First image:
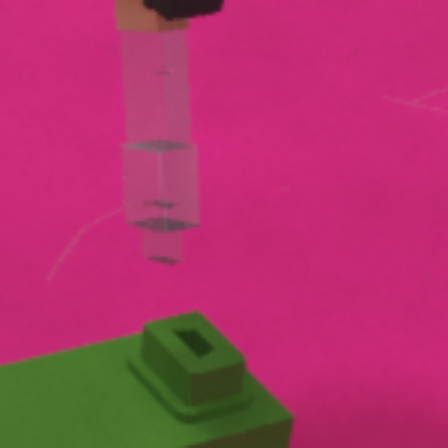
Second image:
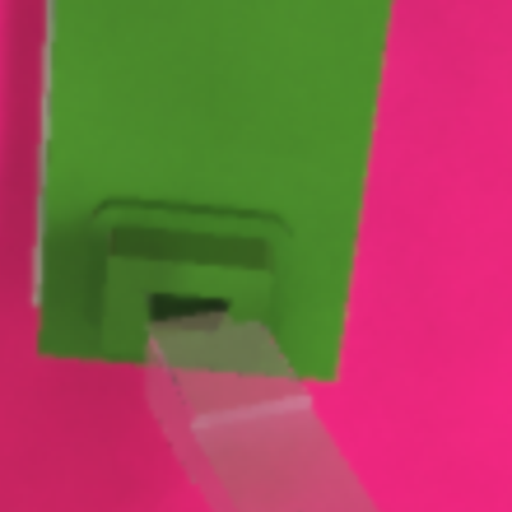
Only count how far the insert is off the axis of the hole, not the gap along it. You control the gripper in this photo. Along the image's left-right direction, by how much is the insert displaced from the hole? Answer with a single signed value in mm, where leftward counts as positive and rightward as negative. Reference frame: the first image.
+6 mm

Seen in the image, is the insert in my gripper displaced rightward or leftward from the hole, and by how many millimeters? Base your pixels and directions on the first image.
Leftward, 6 mm

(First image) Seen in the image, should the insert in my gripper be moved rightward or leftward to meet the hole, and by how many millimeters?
Rightward, 6 mm

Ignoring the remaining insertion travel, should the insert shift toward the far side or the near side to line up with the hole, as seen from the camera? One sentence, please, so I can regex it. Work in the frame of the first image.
It should shift toward the far side.

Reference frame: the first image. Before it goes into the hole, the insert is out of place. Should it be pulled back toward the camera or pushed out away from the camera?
Pushed out

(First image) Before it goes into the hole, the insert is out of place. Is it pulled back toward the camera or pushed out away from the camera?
Pulled back

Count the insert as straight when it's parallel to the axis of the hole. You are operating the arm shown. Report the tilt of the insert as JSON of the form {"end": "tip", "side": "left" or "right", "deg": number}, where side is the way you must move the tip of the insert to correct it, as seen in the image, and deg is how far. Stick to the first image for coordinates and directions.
{"end": "tip", "side": "left", "deg": 10}

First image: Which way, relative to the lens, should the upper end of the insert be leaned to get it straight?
Toward the lens

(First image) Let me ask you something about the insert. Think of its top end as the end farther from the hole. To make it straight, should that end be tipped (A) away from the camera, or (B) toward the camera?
B
